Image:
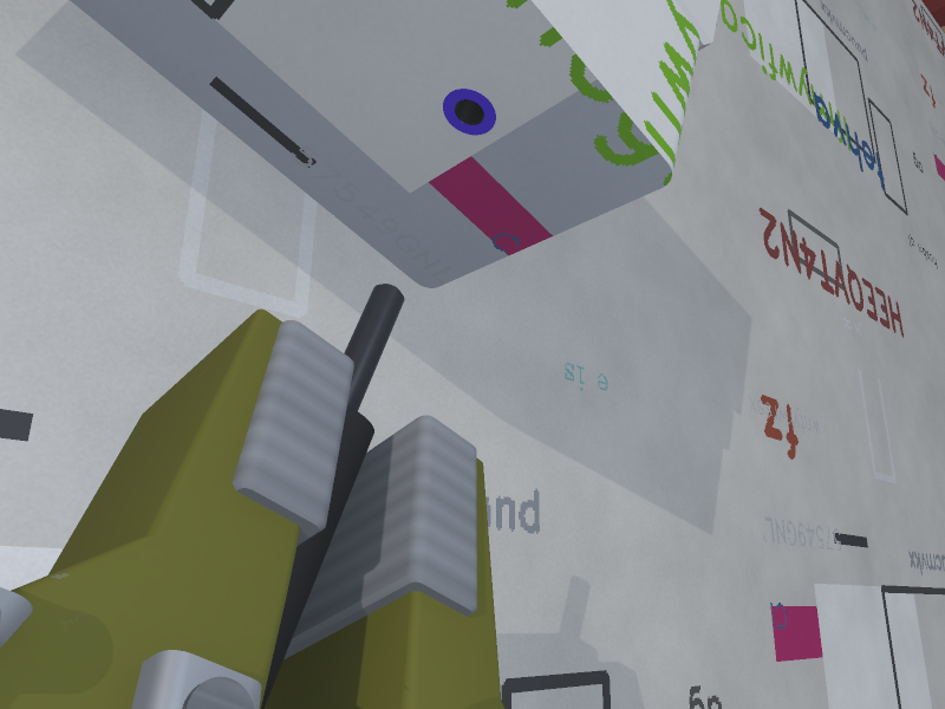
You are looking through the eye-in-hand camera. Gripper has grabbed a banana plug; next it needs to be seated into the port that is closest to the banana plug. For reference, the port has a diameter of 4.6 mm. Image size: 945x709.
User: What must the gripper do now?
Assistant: It's lined up and straight, so slide it straight in.
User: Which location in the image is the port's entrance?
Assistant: (469, 112)
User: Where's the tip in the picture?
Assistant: (390, 291)
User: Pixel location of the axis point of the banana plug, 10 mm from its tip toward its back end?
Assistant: (361, 358)
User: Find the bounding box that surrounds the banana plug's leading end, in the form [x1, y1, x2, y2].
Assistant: [379, 283, 401, 298]
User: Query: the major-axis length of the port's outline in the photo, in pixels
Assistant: 32 px
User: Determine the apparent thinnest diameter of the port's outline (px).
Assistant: 24 px
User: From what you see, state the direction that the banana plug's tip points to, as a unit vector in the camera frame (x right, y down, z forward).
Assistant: [0.28, -0.81, 0.51]
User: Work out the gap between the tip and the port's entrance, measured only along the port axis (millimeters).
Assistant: 34 mm
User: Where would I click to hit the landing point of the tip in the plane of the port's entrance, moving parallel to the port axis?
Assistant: (469, 111)
